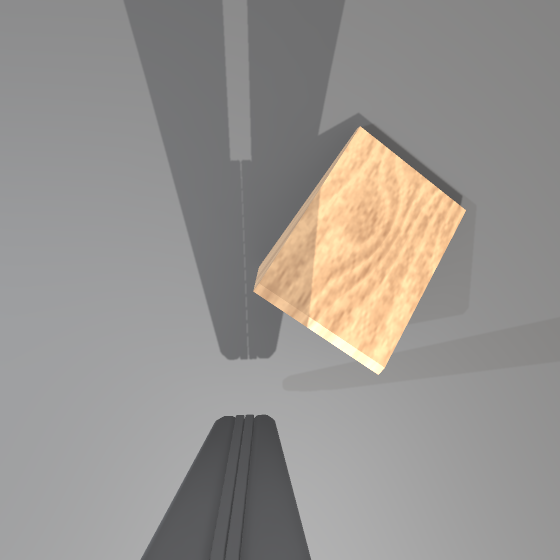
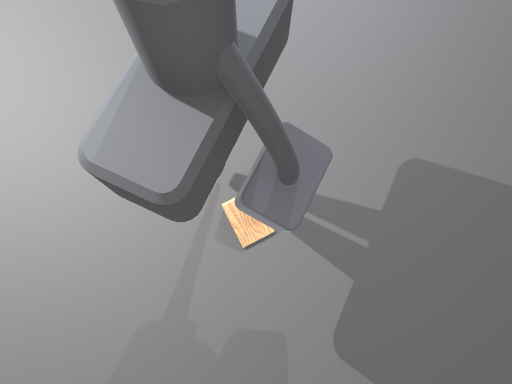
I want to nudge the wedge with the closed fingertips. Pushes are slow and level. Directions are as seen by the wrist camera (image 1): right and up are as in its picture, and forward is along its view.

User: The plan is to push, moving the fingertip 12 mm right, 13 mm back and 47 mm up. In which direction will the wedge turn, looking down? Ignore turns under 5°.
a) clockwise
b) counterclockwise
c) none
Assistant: a

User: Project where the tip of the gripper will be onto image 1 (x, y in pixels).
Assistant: (299, 218)

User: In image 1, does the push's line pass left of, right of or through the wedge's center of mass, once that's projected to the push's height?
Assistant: Left of it

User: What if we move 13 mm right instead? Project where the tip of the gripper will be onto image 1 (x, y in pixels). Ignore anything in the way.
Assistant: (299, 422)
